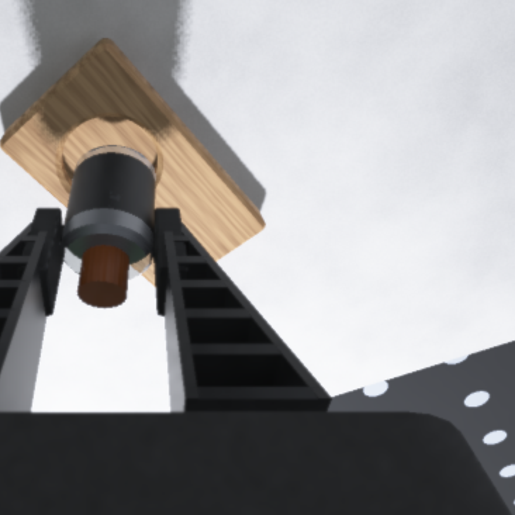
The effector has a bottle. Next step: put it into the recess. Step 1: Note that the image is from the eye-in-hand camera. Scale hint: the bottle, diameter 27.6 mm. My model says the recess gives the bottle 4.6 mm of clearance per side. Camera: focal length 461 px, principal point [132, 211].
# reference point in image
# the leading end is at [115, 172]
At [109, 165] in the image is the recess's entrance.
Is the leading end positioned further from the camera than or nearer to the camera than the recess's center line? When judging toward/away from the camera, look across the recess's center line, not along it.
Nearer

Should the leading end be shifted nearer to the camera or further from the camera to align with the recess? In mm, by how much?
4.4 mm further

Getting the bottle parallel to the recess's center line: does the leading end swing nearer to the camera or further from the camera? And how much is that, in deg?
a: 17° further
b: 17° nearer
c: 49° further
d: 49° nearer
a

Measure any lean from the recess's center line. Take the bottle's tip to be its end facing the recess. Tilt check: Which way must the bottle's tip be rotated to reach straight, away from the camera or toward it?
The tip must be rotated 17° away from the camera.

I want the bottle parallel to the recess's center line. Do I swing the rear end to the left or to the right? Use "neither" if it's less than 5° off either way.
neither

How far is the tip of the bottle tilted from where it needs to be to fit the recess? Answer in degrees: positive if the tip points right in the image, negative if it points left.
+3°
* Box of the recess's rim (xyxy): [60, 118, 158, 207]
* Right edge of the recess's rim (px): [158, 166]
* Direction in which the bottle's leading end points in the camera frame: [0.05, -0.73, 0.68]
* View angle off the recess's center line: 25°
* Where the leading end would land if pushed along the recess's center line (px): [115, 154]
